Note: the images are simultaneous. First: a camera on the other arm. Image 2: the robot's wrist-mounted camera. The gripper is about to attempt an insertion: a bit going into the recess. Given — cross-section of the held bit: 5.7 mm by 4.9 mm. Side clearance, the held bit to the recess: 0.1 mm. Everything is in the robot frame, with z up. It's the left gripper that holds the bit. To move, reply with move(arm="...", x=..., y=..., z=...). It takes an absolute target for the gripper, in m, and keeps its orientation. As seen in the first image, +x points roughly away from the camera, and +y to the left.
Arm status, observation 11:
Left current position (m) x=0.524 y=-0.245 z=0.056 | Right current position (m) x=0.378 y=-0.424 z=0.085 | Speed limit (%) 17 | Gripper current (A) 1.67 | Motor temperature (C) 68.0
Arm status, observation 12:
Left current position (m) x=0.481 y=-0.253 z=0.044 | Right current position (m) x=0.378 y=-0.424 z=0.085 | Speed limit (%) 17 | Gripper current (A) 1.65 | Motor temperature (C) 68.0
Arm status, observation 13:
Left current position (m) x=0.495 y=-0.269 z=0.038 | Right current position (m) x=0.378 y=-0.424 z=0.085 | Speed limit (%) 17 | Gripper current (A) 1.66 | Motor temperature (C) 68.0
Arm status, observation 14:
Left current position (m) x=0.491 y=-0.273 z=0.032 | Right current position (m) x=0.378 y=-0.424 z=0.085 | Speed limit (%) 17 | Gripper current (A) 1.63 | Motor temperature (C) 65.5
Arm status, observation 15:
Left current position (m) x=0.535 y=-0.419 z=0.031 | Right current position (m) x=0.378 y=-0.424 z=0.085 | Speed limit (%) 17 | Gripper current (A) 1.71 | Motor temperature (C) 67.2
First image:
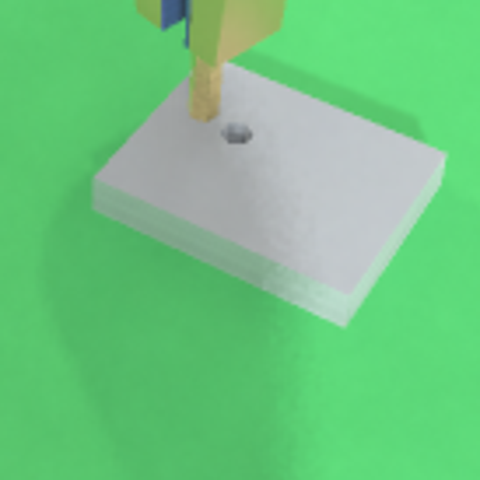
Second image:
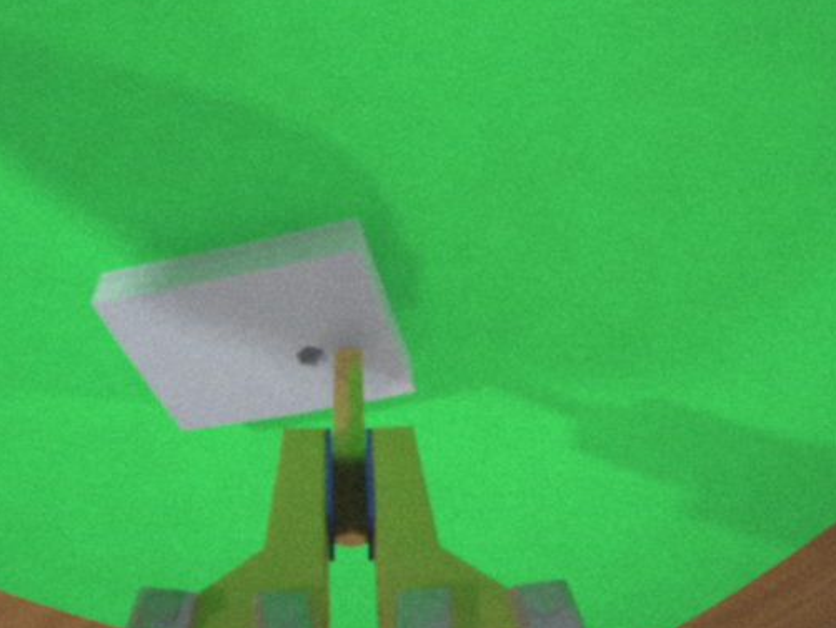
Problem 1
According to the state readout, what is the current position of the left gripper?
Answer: x=0.535 y=-0.419 z=0.031
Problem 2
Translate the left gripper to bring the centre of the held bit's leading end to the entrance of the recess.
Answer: move(arm="left", x=0.532, y=-0.425, z=0.029)
